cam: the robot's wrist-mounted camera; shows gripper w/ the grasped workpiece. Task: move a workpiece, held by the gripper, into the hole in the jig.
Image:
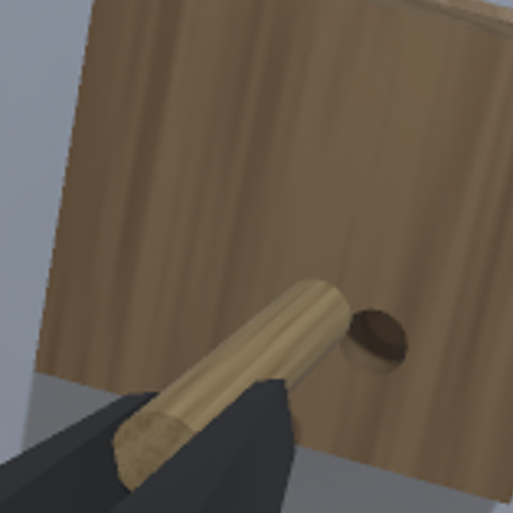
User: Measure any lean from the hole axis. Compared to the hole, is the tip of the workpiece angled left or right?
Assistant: Right.
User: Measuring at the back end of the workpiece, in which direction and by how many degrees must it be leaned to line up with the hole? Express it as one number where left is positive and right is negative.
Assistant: -1.6°
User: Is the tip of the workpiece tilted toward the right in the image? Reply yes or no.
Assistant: yes
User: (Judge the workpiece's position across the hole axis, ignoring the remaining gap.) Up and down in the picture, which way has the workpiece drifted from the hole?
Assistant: Up
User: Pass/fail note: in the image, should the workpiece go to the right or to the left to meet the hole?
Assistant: To the right
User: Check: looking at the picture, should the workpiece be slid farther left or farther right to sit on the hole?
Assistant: Farther right
